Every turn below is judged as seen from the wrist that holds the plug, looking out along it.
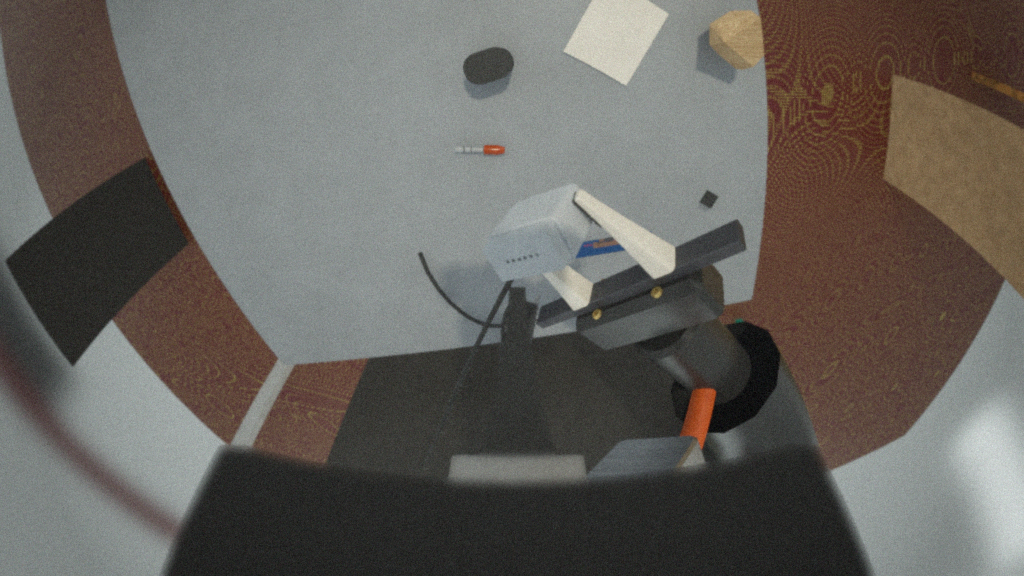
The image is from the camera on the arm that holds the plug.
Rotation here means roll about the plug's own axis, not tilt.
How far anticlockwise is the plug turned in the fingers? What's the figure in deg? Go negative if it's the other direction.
-8
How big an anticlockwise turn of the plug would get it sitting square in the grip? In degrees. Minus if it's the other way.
8
